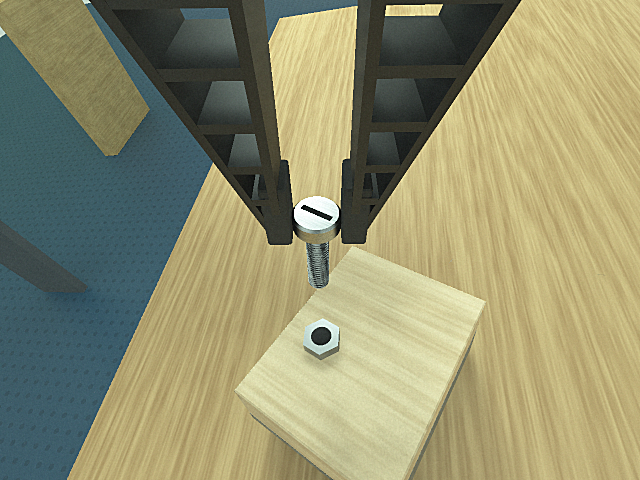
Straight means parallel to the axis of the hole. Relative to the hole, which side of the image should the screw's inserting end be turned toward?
Right

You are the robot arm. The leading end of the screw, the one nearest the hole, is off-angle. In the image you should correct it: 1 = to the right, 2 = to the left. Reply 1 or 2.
1

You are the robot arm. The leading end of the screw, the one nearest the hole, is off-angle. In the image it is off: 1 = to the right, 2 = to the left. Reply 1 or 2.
2

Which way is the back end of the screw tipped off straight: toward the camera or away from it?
The back end is tipped toward the camera.

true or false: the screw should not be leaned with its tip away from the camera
true

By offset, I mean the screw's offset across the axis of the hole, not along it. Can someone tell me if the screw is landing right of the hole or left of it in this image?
It's landing right of it.

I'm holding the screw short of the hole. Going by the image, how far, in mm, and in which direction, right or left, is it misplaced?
4 mm, right

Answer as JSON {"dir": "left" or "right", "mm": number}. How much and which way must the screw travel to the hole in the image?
{"dir": "left", "mm": 4}

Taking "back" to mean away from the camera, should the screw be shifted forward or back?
forward

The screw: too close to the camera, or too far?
Too far

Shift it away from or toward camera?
Toward
